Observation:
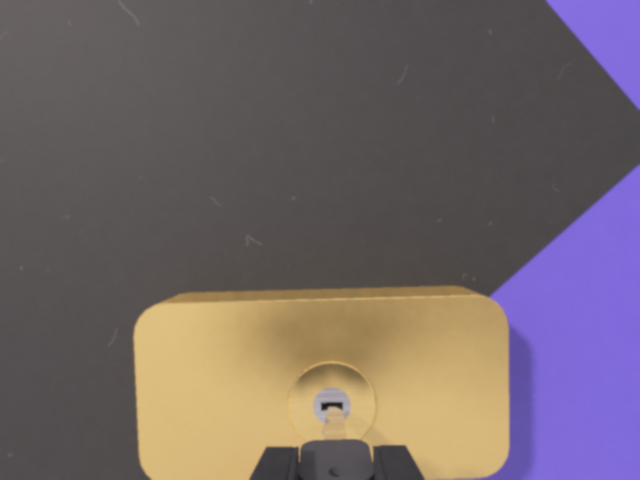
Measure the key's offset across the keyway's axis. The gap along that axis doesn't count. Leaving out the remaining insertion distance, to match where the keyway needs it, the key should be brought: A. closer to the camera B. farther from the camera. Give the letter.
B
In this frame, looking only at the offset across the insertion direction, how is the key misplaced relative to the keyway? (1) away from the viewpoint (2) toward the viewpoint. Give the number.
2
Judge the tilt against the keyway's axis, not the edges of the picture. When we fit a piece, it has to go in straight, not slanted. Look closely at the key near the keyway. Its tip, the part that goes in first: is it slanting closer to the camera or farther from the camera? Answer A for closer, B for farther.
A
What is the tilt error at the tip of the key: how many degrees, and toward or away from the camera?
3° toward the camera
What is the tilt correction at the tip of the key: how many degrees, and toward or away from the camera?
3° away from the camera
